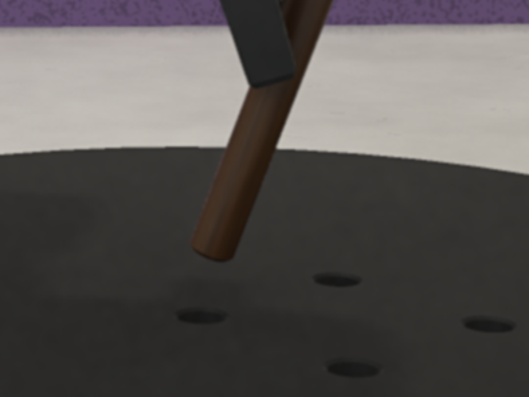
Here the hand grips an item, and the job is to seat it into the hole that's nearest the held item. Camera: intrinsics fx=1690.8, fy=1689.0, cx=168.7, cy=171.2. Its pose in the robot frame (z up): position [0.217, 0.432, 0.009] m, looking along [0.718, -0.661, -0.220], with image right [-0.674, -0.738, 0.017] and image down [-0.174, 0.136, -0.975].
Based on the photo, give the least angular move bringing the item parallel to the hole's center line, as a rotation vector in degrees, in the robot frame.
[-11, 15, 0]

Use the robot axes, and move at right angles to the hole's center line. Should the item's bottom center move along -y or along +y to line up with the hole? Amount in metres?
0.0008 m +y

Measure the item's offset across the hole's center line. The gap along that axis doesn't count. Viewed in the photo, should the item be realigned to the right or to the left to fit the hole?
Left

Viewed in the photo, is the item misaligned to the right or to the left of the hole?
Right

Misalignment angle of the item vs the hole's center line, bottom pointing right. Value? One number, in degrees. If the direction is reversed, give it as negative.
-19

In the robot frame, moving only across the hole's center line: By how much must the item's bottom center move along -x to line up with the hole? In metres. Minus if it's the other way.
-0.0007

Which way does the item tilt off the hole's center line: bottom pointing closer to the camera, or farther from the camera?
farther

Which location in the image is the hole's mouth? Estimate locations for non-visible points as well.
(201, 315)

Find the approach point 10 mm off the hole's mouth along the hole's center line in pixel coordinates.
(202, 249)

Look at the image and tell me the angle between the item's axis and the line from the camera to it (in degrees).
72

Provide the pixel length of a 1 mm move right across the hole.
6.9

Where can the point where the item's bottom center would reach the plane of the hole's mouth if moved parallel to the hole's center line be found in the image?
(208, 315)

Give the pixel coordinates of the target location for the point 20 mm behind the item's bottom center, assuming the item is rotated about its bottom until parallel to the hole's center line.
(213, 118)
